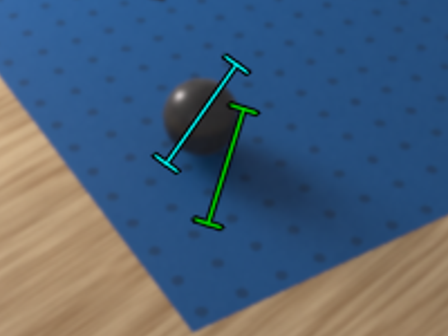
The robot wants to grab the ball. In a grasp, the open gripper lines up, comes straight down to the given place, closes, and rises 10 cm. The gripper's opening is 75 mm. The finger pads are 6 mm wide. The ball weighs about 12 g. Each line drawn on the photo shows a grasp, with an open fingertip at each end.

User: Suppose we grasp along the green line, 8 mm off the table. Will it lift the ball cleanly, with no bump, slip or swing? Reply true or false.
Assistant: false
